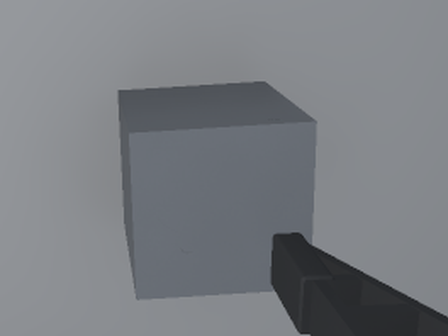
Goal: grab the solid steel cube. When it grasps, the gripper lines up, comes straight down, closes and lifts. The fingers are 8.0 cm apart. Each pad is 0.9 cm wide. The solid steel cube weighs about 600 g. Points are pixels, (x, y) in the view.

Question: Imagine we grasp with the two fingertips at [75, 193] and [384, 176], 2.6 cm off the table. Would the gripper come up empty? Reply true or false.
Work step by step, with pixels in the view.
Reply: Way in: clear.
The fingers overlap it by 1.6 cm from their tips.
Width at the pads: 4.2 cm
Once gripped, the pads press on it head-on.
Weight: about 600 g
Center of mass: [206, 181], 0.1 cm horizontally from the middle of where it's gripped
The pads can hold that.
Answer: false
